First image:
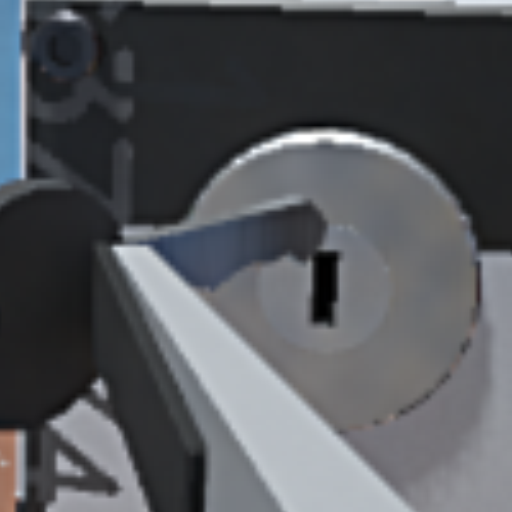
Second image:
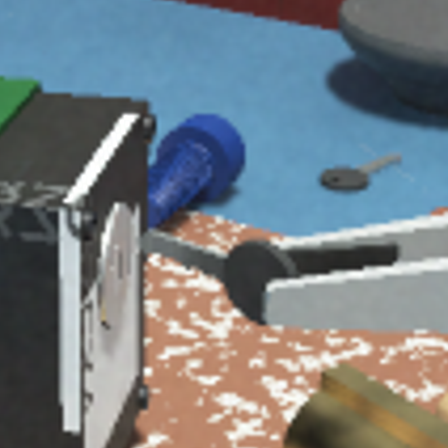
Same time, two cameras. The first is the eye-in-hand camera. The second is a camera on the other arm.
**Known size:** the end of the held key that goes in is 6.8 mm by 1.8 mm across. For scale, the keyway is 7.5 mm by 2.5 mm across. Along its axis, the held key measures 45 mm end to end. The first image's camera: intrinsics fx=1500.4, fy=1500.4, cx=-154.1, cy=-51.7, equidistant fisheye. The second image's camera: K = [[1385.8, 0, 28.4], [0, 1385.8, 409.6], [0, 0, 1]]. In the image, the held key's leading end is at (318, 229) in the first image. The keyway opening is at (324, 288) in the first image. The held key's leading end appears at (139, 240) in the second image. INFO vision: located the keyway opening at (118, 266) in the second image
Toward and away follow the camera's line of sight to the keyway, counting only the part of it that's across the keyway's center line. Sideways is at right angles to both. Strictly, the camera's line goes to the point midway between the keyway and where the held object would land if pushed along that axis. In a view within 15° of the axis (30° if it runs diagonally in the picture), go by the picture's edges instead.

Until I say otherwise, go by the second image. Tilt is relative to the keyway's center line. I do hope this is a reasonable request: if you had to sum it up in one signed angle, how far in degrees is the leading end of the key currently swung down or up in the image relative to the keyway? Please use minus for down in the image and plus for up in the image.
+11°
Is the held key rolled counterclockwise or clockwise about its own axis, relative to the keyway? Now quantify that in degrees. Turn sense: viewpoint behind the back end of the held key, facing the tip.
0 degrees
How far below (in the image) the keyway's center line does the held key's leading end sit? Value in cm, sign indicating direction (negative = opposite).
-0.6
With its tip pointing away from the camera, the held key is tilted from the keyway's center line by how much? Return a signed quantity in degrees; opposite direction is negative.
28
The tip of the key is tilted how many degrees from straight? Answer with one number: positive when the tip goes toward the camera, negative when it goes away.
-28°
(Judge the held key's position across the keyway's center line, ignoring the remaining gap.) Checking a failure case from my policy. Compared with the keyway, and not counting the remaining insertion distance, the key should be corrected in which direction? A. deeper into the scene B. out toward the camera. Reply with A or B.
A
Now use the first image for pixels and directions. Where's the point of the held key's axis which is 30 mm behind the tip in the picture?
(77, 293)
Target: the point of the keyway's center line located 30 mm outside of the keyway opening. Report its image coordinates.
(266, 410)
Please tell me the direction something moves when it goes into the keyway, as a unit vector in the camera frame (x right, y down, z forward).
[0.44, -0.10, 0.89]
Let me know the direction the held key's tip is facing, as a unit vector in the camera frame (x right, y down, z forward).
[0.82, -0.04, 0.57]
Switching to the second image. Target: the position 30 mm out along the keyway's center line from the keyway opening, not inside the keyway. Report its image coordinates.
(245, 279)
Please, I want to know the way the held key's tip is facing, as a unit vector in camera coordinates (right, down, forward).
[-0.69, -0.33, 0.64]
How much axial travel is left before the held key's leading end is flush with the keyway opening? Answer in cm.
0.5 cm
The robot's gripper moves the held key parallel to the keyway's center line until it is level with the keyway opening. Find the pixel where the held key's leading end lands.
(118, 238)
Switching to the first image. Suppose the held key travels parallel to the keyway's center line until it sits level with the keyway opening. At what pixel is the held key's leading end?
(326, 214)
